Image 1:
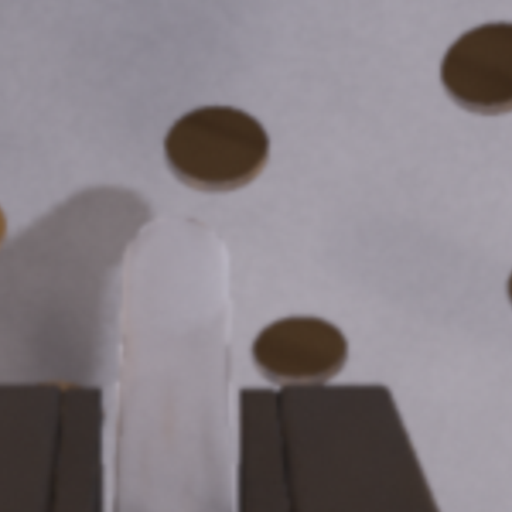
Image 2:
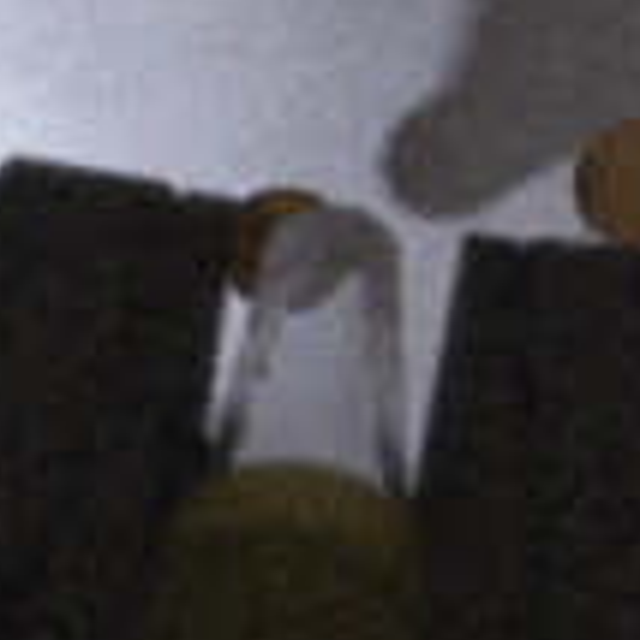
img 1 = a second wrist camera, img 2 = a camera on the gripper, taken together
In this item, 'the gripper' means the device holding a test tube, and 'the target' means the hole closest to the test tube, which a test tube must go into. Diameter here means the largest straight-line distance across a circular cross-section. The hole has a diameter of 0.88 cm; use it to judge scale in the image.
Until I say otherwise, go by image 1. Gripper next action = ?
Shift the test tube 0.33 cm right and 0.24 cm to the near side. Then push it straight in.
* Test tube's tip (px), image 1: (176, 253)
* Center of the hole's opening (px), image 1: (216, 149)
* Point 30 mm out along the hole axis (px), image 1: (223, 397)
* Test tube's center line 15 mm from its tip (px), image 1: (174, 382)
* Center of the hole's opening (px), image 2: (285, 251)
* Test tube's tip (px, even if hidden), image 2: (334, 265)
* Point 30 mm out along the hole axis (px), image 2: (242, 404)
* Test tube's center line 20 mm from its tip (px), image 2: (319, 373)
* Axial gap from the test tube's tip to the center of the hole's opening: 1.07 cm
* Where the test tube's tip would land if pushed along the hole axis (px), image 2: (340, 223)
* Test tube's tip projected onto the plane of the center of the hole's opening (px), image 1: (176, 174)
